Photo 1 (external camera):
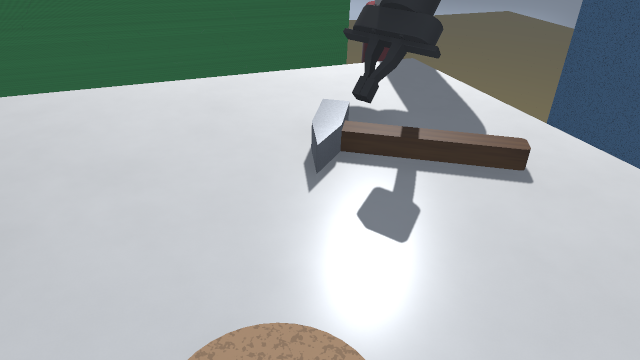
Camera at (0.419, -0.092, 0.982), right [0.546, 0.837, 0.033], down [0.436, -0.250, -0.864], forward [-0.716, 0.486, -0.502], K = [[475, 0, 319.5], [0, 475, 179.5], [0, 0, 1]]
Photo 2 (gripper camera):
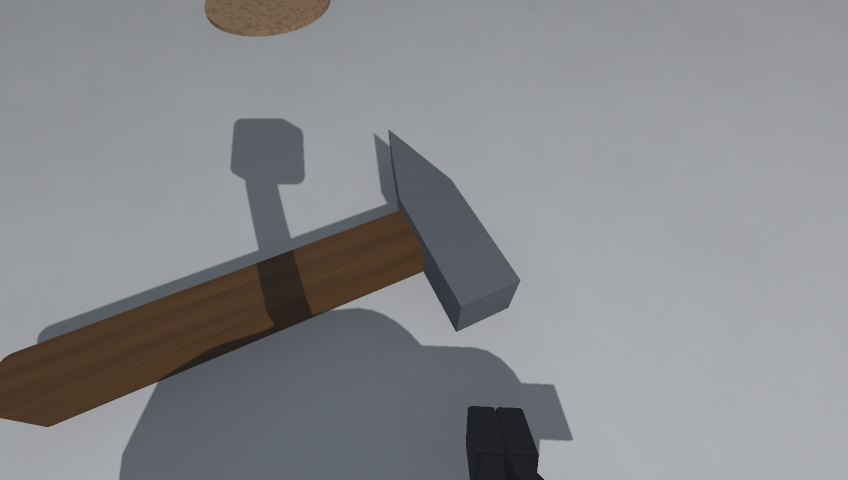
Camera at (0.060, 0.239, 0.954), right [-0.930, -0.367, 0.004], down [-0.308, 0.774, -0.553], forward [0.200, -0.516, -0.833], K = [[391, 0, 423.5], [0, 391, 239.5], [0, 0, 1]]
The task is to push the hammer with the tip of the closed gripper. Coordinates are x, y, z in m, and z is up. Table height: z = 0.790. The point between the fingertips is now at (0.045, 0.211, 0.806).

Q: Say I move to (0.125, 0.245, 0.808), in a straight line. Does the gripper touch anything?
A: No.
